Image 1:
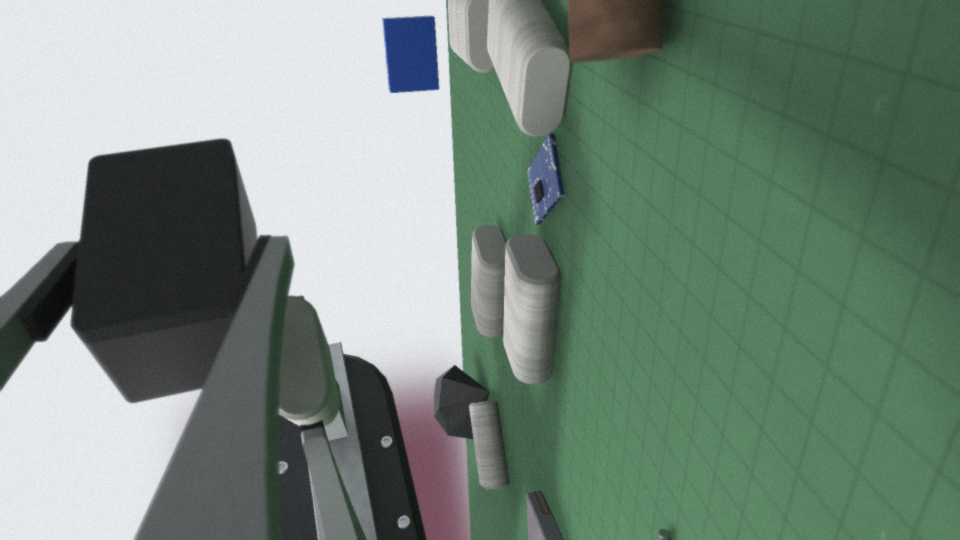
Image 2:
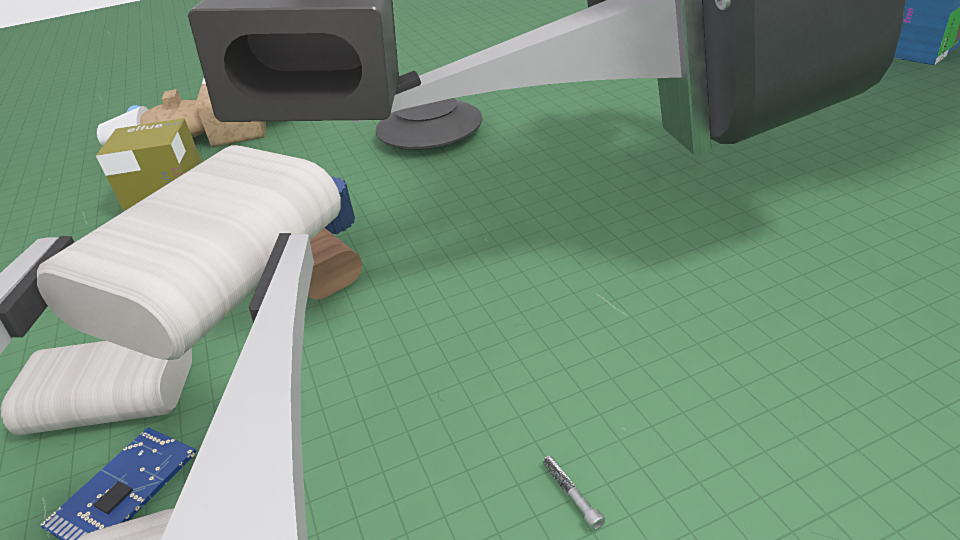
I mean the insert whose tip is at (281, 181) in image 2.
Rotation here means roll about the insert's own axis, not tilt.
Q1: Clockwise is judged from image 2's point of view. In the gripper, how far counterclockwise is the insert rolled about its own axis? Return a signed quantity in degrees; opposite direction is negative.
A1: 0
